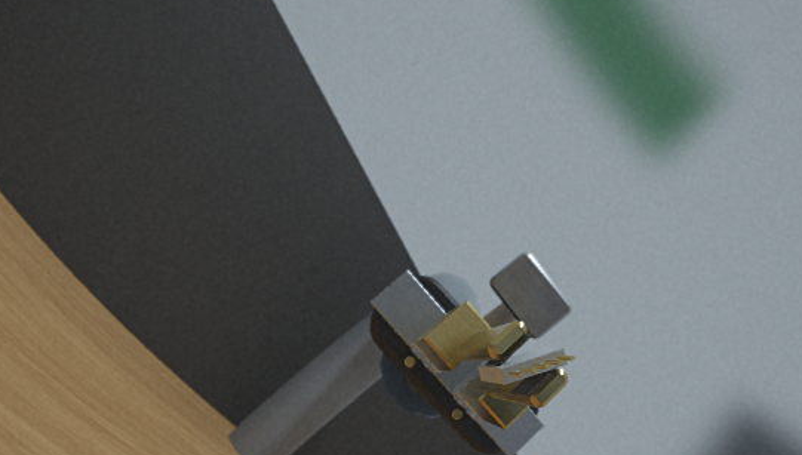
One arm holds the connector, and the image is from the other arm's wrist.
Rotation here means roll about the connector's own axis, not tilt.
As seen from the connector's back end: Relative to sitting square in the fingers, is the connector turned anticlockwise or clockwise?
Anticlockwise
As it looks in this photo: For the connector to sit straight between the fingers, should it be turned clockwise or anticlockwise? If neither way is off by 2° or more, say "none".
Anticlockwise
